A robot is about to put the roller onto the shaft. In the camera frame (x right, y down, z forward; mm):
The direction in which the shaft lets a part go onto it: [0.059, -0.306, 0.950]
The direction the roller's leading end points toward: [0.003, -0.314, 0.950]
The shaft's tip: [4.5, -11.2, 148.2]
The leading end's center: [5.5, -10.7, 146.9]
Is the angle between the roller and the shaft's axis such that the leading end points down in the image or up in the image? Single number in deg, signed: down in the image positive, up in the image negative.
0
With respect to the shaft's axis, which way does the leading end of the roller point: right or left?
Left
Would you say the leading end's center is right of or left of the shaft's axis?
Right
